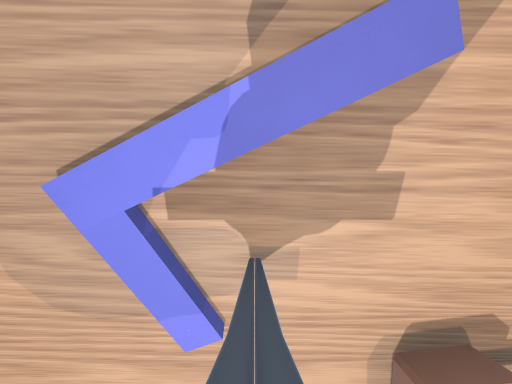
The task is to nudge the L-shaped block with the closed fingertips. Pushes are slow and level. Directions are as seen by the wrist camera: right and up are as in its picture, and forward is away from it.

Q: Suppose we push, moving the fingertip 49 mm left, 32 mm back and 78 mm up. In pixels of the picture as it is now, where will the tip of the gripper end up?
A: (120, 76)

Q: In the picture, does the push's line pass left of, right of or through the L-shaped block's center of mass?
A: Through it

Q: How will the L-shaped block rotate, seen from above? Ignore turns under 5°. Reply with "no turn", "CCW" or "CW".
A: no turn

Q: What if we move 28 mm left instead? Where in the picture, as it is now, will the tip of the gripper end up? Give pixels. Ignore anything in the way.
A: (197, 263)

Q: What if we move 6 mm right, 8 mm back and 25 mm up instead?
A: (268, 215)
